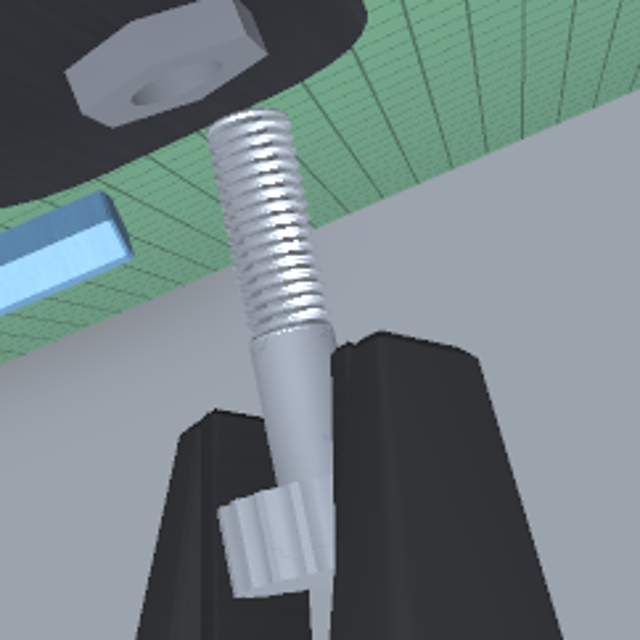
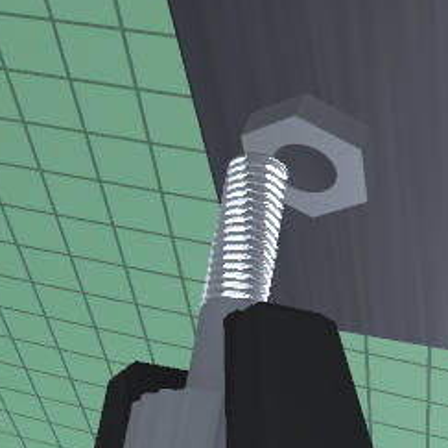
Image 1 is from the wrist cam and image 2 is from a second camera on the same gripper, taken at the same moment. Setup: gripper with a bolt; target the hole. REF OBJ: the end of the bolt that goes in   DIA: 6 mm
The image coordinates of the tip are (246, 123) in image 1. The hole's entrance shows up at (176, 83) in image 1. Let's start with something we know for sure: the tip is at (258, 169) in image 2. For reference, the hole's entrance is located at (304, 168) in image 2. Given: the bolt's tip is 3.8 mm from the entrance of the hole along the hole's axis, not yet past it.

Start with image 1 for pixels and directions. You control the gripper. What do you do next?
Tilt the bolt's back end 10° right and 8° away from the camera, pivoting on its tip. Shift the bolt 3.4 mm left and 2.8 mm toward the camera. Then guide it straight in.
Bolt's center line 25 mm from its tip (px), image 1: (320, 475)
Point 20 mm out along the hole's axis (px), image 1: (288, 358)
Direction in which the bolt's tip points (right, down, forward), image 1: [-0.19, -0.97, 0.13]
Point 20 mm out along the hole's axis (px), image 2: (235, 331)
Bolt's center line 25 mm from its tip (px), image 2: (214, 412)
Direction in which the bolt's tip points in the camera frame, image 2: [0.19, -0.92, 0.35]
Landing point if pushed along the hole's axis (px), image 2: (271, 141)
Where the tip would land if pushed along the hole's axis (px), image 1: (226, 73)

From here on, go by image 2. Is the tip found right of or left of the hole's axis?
Left

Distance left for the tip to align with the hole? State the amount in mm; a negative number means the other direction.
-4.0
